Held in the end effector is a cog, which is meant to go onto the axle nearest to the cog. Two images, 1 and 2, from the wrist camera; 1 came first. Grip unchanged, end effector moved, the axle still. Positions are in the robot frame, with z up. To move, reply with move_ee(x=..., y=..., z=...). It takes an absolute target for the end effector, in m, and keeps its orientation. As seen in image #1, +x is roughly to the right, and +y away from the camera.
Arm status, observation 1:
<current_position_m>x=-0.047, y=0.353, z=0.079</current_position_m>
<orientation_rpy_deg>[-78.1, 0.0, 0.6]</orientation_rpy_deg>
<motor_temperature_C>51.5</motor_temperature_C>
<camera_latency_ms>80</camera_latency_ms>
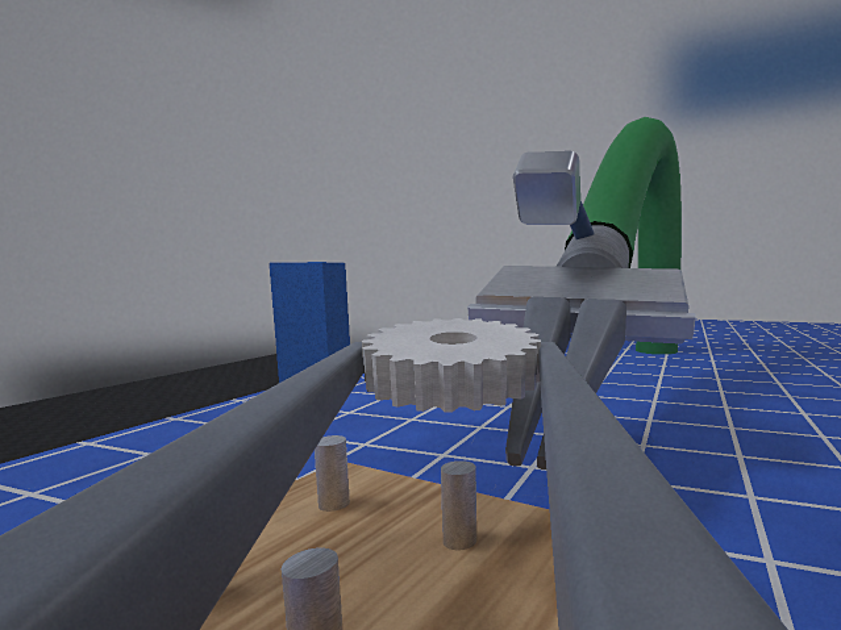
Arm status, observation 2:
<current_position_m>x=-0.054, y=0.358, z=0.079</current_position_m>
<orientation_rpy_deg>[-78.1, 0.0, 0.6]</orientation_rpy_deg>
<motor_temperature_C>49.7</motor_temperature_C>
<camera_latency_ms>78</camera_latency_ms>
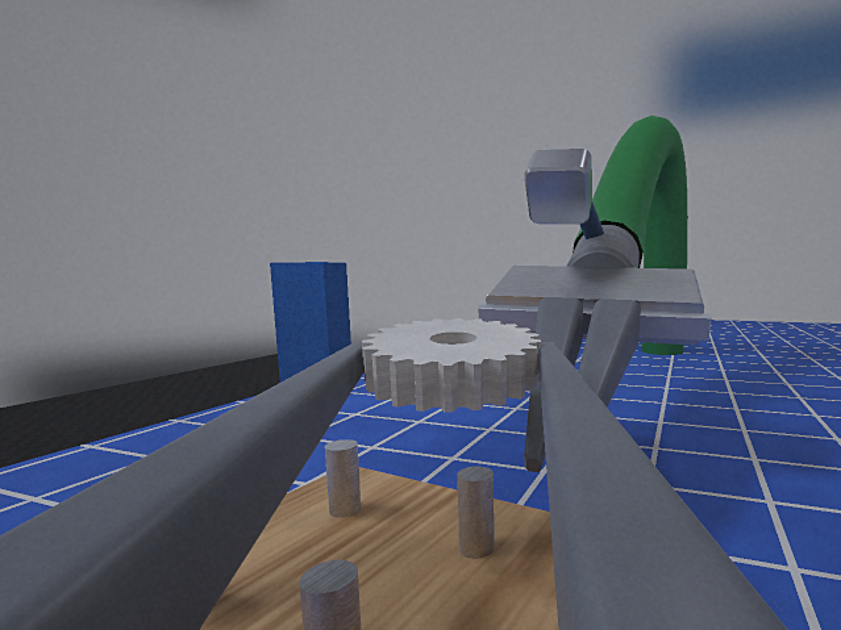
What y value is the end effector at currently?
0.358
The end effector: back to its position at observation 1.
move_ee(x=-0.047, y=0.353, z=0.079)
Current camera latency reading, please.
78 ms
